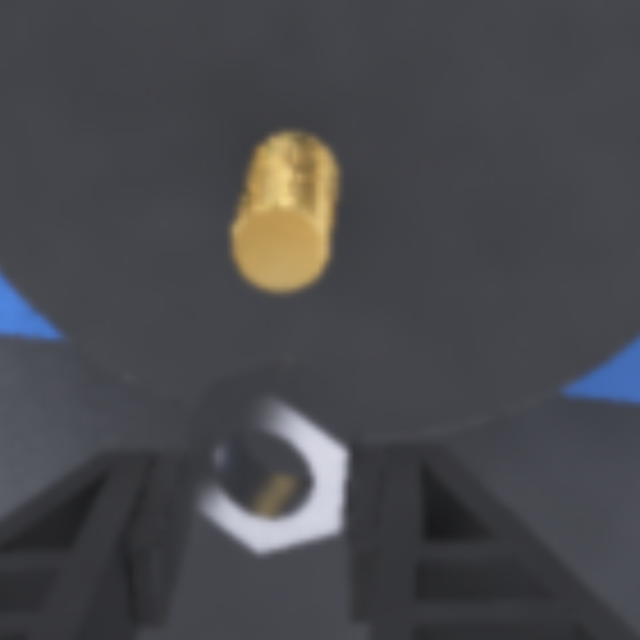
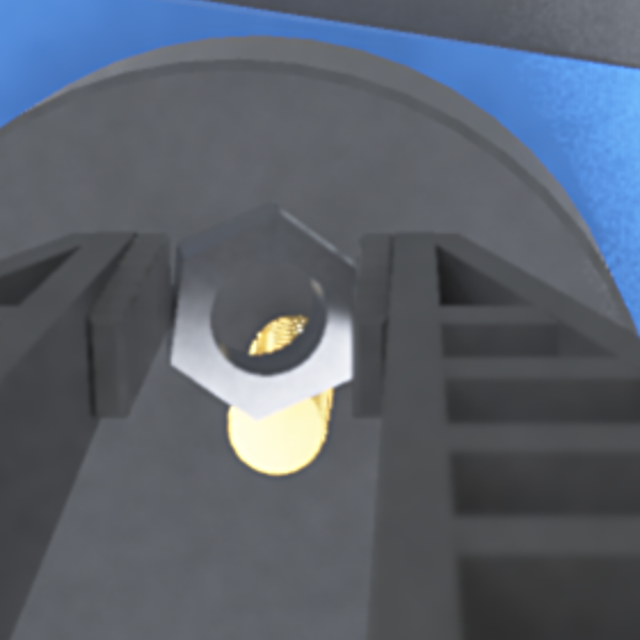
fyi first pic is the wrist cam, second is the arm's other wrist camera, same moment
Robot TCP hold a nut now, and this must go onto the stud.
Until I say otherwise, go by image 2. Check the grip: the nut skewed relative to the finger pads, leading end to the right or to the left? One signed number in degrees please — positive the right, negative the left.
-13
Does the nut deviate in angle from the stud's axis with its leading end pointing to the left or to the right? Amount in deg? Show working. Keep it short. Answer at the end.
Leading end at x=257, y=298
10 mm back along its center line: x=275, y=329
If it were straight, that would be at x=242, y=339
The difference has a component of 28.8 px to the right
At about 14.79 px/mm, that's 28.8 / 14.79 = 1.9 mm
Its rear end leans asin(1.9 / 10) = 11° that way, so its leading end points to the left
Answer: 11° left
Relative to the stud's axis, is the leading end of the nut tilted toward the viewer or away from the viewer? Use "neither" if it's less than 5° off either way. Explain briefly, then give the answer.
Leading end at x=257, y=298
10 mm back along its center line: x=275, y=329
If it were straight, that would be at x=242, y=339
The difference has a component of 16.9 px toward the viewer
At about 14.18 px/mm, that's 16.9 / 14.18 = 1.2 mm
Its rear end leans asin(1.2 / 10) = 7° that way, so its leading end points away from the viewer
Answer: away
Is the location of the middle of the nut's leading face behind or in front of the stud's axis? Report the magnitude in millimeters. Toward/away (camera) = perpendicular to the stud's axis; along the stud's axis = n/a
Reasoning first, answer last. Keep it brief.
Image 2: leading end at x=257, y=298, stud at x=276, y=430
Image 1: leading end at x=288, y=433, stud at x=278, y=248
Let g be the gap along the axis, d the offset away from image 2's camera, and s the offset to the right in image 2
s ≈ -4.3 mm
In image 2 it looks -9.0 mm out along the axis: 0.36 g + 0.93 d + 0.04 s = -9.0
In image 1 it looks 14.5 mm out along the axis: 0.36 g - 0.93 d - 0.03 s = 14.5
Solving: g = 7.7 mm, d = -12.5 mm
Answer: 12.5 mm in front
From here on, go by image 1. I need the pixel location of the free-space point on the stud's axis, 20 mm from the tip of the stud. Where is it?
x=258, y=344
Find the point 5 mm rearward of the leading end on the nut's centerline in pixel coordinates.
x=270, y=464
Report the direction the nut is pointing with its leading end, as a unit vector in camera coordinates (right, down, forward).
[0.19, -0.51, 0.84]
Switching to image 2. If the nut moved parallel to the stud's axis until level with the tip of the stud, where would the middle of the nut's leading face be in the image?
x=267, y=271
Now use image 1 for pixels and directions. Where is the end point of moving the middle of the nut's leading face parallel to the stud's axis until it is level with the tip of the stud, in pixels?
x=294, y=394
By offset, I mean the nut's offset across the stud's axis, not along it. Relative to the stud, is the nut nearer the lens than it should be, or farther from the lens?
Farther
